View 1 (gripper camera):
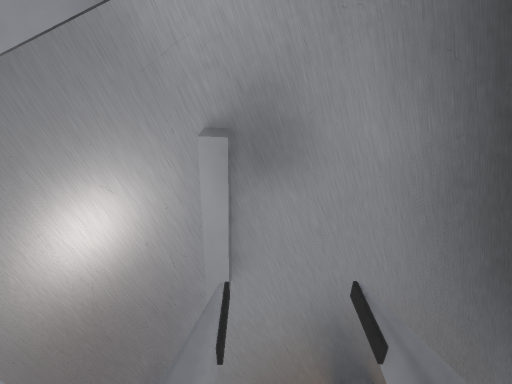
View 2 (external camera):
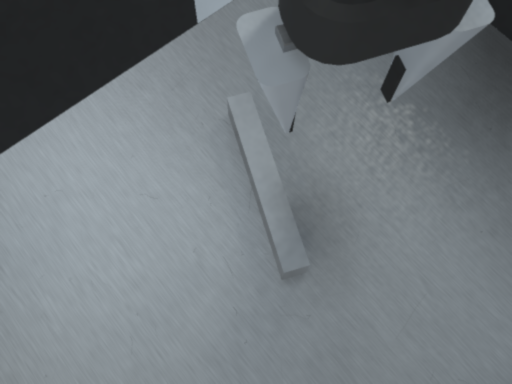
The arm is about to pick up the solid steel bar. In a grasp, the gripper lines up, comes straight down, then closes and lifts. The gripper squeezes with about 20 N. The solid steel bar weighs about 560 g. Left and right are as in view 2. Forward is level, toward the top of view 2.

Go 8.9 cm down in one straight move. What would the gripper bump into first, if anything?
The solid steel bar
